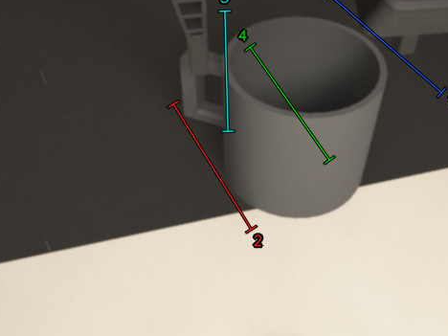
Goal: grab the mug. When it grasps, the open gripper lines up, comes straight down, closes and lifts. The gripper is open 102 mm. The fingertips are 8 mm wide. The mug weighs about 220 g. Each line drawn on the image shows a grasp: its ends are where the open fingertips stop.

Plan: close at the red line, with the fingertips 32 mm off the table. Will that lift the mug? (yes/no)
no
